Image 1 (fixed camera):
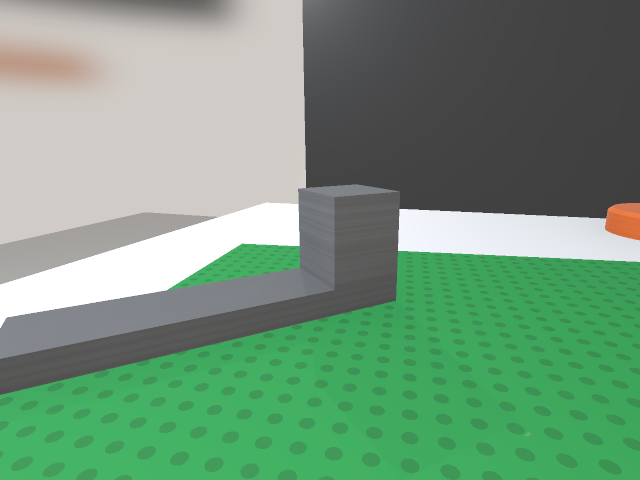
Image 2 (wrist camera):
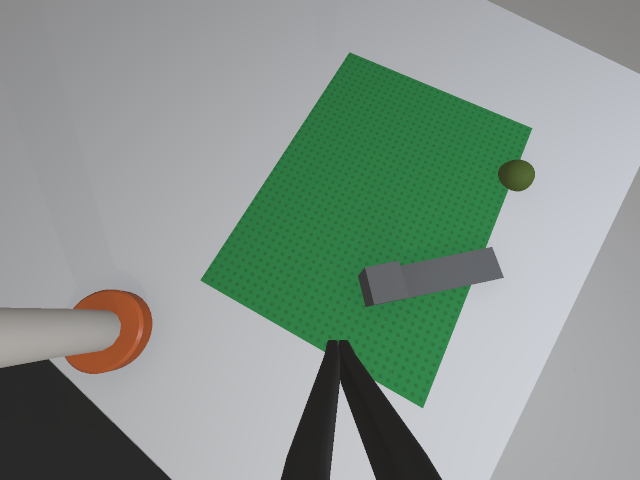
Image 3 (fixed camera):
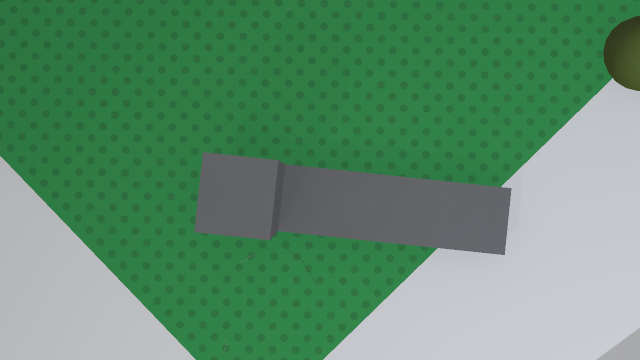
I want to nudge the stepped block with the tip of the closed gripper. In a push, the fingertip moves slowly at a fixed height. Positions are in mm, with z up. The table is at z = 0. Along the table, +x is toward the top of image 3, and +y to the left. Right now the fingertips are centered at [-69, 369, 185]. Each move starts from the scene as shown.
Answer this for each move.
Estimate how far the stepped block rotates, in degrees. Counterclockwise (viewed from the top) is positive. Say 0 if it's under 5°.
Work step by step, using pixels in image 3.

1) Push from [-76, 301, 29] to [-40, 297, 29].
Center of mass: [314, 201]
Path: [237, 274] to [244, 207]
Looking along the push, its line passes 38 mm left of the center of mass.
Pushing on the left turns it clockwise.
Answer: -12

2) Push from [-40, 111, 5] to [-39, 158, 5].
Center of mass: [314, 201]
Path: [565, 204] to [485, 203]
The line of the push goes through the center of mass.
That leaves almost no lever to turn it.
Answer: 0
